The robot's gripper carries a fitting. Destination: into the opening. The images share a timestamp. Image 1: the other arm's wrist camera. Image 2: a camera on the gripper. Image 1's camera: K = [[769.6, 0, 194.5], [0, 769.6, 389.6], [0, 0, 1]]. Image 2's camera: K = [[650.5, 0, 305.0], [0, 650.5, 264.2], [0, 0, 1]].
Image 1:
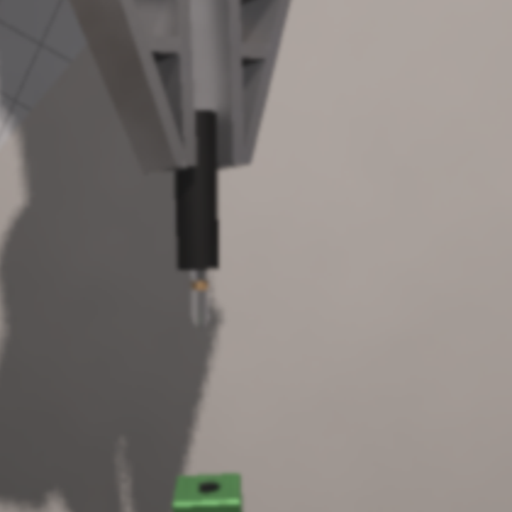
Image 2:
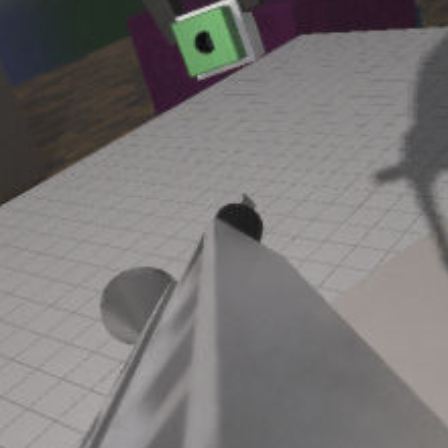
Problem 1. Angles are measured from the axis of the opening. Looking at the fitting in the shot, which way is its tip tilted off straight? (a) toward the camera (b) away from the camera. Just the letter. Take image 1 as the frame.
a
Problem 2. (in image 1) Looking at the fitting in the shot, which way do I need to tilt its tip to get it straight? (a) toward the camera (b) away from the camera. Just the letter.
b
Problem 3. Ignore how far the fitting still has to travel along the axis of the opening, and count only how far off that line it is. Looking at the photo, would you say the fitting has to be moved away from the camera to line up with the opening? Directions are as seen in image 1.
No
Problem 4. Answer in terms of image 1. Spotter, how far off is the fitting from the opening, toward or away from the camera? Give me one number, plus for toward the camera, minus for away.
-30.6 mm
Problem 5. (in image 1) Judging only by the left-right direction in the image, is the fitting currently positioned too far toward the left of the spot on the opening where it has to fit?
No
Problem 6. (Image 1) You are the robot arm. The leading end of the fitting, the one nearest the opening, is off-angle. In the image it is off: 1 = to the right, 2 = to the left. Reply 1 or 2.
2
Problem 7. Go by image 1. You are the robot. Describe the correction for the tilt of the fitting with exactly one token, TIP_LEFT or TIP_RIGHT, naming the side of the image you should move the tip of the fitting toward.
TIP_RIGHT
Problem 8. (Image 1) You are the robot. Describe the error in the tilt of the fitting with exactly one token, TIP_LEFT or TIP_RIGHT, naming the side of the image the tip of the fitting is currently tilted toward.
TIP_LEFT
